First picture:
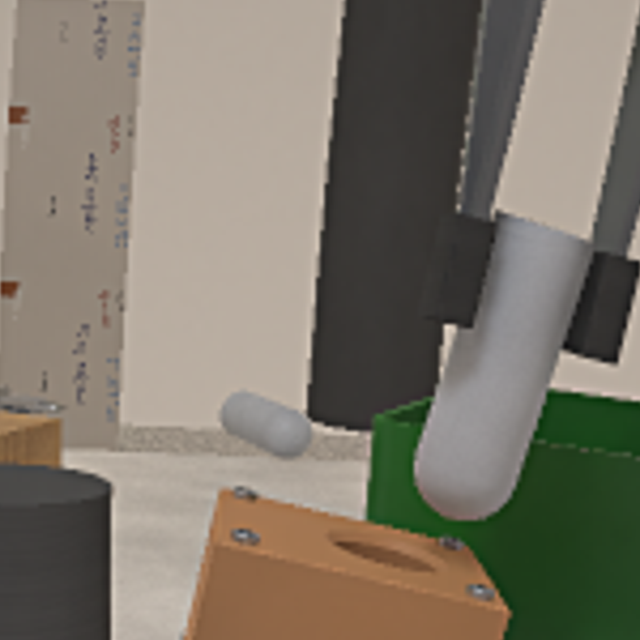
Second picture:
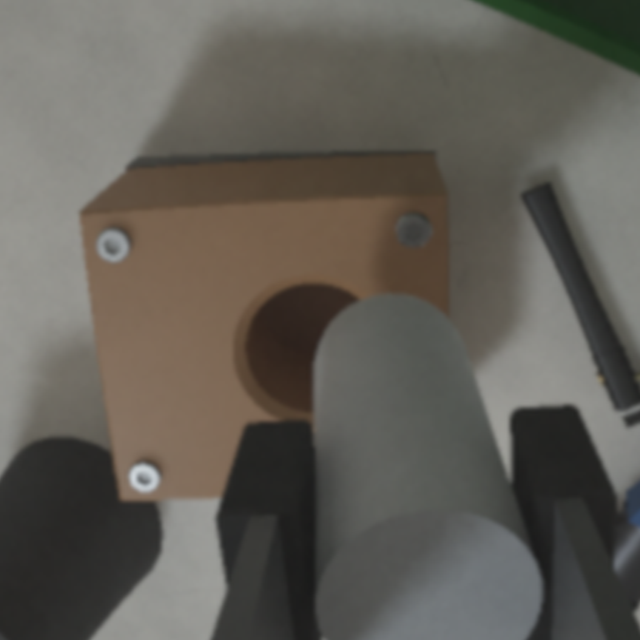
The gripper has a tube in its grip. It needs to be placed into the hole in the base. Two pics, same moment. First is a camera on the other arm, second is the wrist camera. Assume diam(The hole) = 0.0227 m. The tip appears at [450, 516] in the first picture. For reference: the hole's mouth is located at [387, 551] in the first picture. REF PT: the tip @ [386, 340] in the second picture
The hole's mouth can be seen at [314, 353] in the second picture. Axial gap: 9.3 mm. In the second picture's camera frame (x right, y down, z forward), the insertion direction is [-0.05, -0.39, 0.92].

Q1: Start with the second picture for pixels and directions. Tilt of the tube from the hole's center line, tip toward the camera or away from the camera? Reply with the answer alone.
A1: Toward
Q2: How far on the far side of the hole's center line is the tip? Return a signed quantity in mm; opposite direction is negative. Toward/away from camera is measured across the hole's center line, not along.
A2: -6.1
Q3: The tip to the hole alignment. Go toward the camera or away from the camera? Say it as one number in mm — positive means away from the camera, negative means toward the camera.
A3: +6.1
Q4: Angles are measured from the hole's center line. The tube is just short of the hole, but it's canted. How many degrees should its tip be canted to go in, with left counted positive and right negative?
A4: -3°
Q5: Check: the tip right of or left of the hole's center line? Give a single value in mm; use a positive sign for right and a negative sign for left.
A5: +11.2
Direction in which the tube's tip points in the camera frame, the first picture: [-0.29, 0.90, 0.33]
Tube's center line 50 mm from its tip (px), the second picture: [417, 525]
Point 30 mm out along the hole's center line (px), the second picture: [304, 434]
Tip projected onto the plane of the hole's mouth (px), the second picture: [385, 320]
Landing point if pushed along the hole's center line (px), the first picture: [438, 557]
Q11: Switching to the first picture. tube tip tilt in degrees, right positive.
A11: -3
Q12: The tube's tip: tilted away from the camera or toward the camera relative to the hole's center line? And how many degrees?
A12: Away, 2°
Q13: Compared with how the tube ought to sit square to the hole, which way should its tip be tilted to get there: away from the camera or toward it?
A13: Toward it
